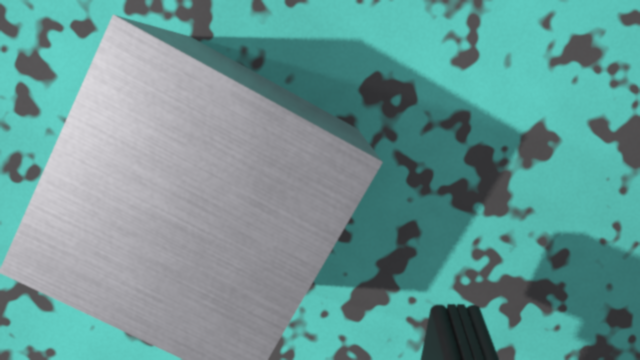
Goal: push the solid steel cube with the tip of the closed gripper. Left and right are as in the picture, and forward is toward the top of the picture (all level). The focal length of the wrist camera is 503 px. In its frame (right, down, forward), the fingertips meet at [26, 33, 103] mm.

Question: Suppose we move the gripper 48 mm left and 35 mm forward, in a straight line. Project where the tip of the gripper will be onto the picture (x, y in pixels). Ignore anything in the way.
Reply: [205, 176]

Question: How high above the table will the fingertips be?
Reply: 49 mm

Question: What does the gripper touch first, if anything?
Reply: The solid steel cube

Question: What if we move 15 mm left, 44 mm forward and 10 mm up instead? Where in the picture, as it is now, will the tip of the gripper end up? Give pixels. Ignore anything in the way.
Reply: [385, 135]
